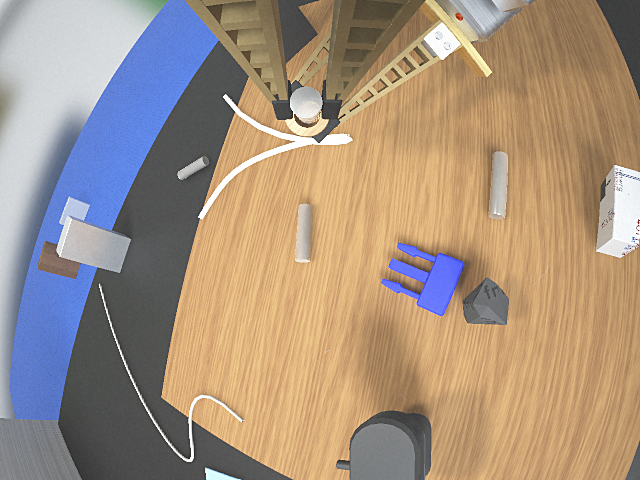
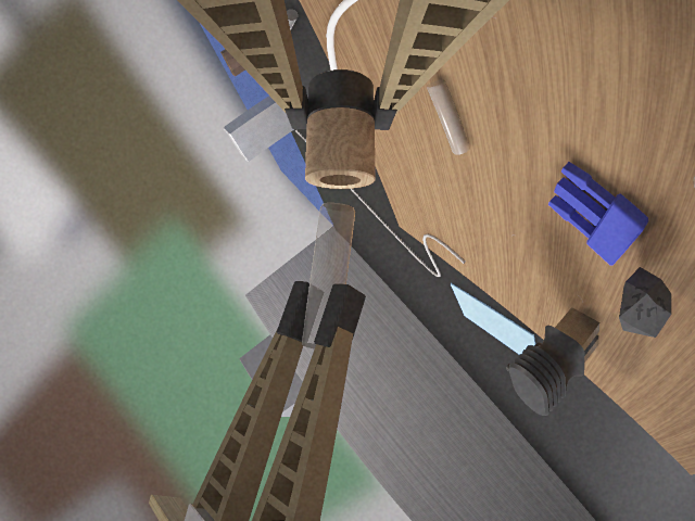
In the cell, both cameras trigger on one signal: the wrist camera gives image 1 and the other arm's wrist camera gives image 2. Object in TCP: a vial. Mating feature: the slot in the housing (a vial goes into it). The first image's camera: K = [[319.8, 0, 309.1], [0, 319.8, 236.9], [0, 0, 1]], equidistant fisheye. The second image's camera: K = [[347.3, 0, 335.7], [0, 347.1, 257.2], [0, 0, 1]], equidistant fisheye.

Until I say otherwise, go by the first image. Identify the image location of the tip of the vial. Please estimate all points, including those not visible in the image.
(309, 112)
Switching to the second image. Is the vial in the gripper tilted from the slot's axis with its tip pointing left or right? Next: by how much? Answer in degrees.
7° right
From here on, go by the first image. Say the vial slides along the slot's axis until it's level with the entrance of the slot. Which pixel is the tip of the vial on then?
(308, 111)
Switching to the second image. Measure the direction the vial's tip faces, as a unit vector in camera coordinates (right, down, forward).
[0.13, -0.99, 0.10]
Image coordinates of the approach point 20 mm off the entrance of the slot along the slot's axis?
(339, 240)
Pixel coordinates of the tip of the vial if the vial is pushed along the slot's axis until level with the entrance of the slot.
(338, 179)
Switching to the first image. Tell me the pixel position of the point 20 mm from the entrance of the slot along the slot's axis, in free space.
(307, 116)
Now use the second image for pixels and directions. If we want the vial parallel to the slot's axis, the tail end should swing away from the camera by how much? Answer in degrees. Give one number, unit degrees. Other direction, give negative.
3
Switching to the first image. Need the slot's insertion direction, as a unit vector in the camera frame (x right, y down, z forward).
[-0.02, -0.42, 0.91]
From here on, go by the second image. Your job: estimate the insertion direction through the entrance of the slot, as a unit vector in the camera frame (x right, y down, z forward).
[0.01, -1.00, 0.04]
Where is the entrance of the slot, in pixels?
(340, 180)
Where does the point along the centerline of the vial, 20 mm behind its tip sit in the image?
(330, 268)
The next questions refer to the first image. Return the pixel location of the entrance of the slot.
(307, 114)
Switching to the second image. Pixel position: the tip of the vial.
(338, 207)
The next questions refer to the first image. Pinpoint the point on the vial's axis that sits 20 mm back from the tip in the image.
(308, 108)
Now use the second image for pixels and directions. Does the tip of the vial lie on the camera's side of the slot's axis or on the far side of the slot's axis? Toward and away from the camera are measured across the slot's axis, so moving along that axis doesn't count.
Camera's side
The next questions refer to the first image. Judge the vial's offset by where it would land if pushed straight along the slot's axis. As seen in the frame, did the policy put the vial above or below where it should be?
Above
